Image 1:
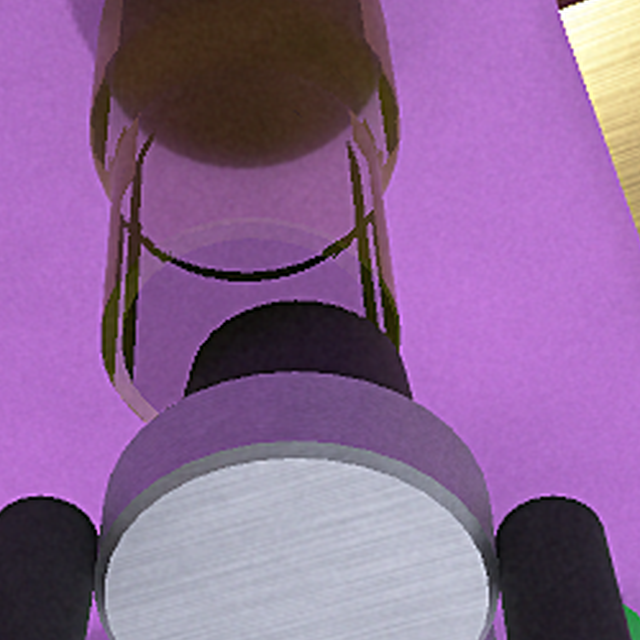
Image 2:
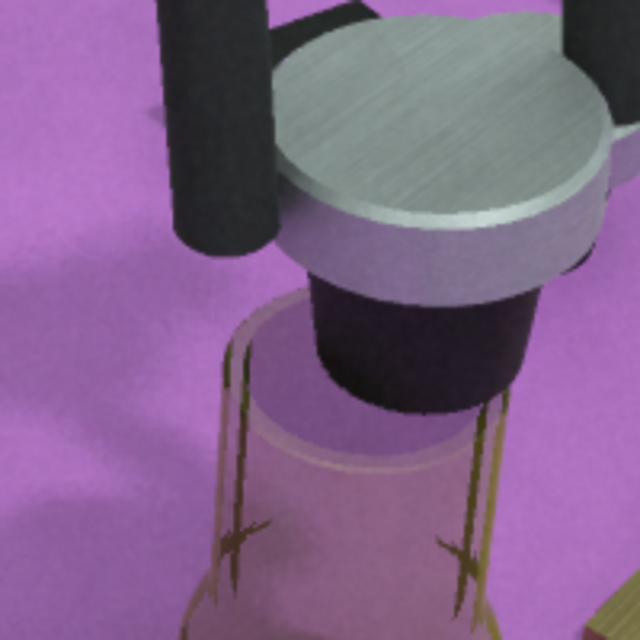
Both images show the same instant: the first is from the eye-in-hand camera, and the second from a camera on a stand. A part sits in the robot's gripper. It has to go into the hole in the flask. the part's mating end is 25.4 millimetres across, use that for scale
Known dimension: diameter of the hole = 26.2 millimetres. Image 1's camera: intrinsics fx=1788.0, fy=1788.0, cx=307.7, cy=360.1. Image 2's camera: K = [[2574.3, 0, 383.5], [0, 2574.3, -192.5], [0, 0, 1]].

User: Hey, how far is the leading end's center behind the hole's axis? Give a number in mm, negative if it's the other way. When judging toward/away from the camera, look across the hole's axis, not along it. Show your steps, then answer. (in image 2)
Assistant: Image 2: leading end at [420, 342], hole at [367, 369]
Image 1: leading end at [298, 388], hole at [251, 345]
Let g be the gap along the axis, d the offset away from image 2's camera, and s the offset to the right in image 2
s ≈ 5.3 mm
In image 2 it looks 3.3 mm out along the axis: 0.77 g + 0.64 d - 0.01 s = 3.3
In image 1 it looks 4.5 mm out along the axis: 0.61 g - 0.65 d + 0.45 s = 4.5
Solving: g = 4.0 mm, d = 0.5 mm
Answer: 0.5

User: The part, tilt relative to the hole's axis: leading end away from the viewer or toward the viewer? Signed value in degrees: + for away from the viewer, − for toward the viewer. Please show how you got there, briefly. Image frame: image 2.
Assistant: If it were straight, the part would be seen about 51° from end-on
It's seen about 49° from end-on
Its tail end leans 51 - 49 = 2° toward the viewer, so its leading end points away from the viewer
Answer: 2
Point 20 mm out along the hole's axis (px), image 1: [254, 476]
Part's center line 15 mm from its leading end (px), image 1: [297, 488]
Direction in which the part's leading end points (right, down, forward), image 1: [0.00, -0.61, 0.79]
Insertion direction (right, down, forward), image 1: [-0.04, -0.62, 0.79]
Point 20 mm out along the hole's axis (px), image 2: [381, 216]
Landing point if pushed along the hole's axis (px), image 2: [417, 372]
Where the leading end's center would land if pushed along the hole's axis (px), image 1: [296, 364]

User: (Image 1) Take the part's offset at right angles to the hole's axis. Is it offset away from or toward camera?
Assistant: Away
